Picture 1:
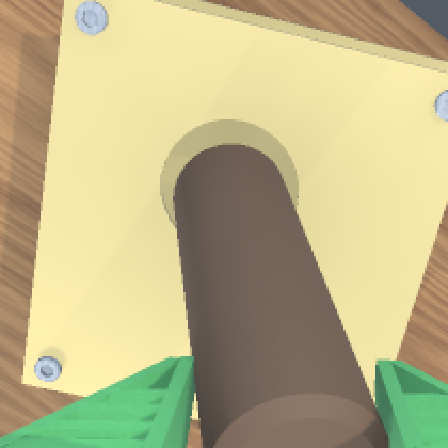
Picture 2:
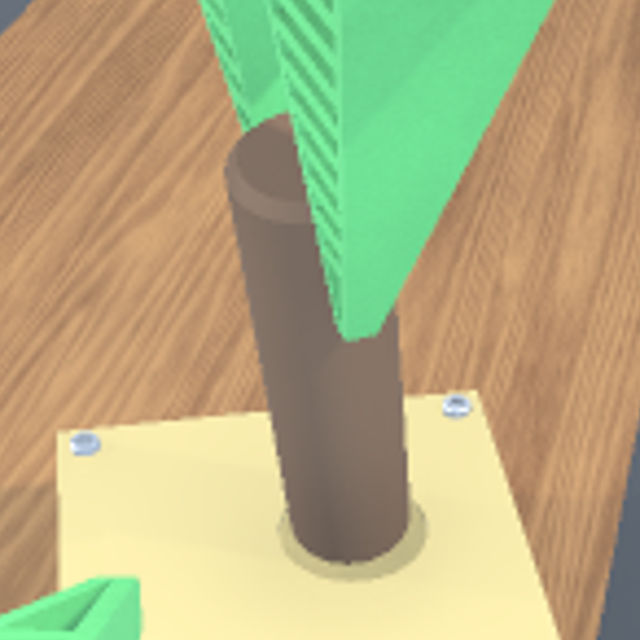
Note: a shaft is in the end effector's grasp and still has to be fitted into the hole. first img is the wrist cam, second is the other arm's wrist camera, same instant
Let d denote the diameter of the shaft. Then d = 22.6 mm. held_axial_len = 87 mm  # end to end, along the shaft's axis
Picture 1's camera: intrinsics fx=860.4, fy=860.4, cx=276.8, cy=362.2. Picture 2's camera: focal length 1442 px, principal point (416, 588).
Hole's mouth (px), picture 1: (229, 190)
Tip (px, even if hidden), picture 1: (229, 195)
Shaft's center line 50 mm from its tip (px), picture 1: (261, 321)
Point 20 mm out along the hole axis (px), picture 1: (222, 218)
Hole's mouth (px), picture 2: (353, 528)
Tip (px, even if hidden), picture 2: (351, 520)
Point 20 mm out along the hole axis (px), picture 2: (351, 447)
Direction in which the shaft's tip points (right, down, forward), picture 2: [0.03, 0.53, 0.84]
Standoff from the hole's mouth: 2.3 mm
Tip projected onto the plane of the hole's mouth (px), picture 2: (351, 529)
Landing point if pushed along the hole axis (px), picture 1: (229, 191)

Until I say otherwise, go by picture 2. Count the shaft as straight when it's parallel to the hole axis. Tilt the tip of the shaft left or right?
Left

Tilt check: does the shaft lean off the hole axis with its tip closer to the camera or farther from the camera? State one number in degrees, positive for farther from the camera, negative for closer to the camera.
11

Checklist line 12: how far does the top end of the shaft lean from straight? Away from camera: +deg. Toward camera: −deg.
-11°
